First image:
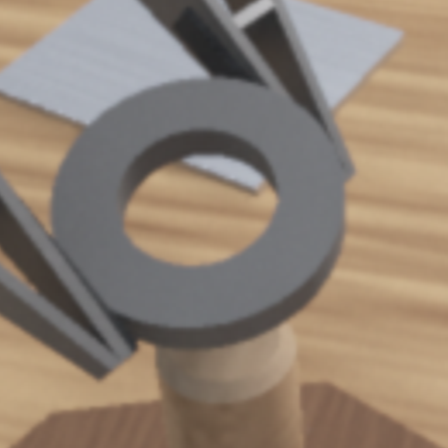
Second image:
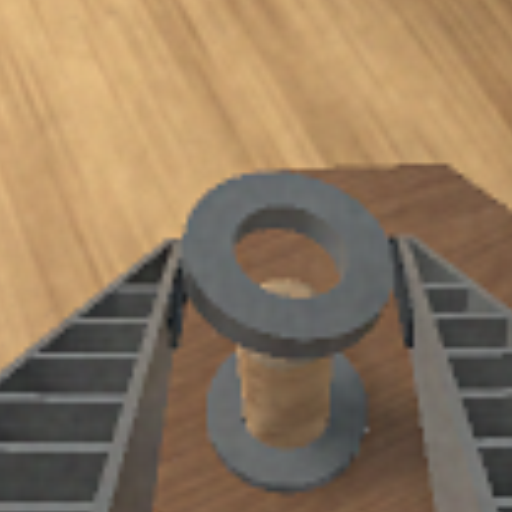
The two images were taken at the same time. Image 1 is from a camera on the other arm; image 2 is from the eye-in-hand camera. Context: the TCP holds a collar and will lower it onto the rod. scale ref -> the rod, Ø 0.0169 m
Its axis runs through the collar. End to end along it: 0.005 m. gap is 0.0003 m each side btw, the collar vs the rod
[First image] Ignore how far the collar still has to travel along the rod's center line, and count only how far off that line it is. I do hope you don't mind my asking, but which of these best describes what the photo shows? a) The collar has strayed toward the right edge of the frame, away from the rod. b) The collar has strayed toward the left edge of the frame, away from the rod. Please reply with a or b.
b

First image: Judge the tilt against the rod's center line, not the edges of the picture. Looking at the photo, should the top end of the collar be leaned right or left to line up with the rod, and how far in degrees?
Right, 2°

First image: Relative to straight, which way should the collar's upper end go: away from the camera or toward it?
Its upper end should go away from the camera.

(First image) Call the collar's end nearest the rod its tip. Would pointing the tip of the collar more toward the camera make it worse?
No

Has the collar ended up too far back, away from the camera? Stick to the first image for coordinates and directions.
Yes
